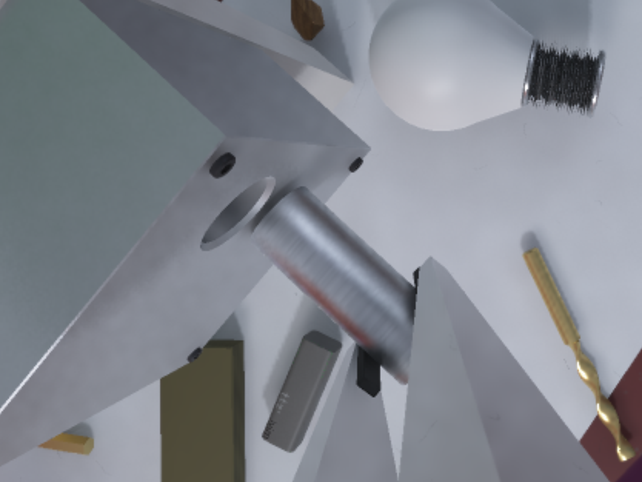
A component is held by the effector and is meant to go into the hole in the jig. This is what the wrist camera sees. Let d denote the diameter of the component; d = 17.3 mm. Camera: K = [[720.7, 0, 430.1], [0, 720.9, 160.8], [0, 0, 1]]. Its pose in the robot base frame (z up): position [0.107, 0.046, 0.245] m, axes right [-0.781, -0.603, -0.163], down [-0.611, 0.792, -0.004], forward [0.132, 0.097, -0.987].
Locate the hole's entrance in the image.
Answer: (239, 213)

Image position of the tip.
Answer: (278, 214)

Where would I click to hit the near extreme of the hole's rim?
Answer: (229, 206)

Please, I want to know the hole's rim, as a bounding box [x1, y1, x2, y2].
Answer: [205, 181, 271, 246]

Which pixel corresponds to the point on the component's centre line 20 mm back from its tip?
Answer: (343, 275)

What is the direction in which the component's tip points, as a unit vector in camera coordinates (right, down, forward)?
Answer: [-0.74, -0.66, 0.13]

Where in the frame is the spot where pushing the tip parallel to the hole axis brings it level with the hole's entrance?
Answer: (272, 209)

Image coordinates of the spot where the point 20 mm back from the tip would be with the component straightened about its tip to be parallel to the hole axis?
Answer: (343, 275)

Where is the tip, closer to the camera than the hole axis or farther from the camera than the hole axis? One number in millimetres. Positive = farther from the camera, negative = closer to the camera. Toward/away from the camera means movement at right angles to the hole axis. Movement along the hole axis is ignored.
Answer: 17

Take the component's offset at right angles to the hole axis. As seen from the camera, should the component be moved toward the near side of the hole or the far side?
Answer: near

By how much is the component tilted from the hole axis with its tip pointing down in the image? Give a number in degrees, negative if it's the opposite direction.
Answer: 0.0

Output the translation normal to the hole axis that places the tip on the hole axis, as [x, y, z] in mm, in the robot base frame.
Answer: [0.0, -0.2, 17.8]

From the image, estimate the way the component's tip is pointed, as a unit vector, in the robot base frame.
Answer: [1.00, -0.06, 0.00]

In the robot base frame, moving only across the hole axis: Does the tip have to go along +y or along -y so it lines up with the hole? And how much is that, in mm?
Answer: 0 mm
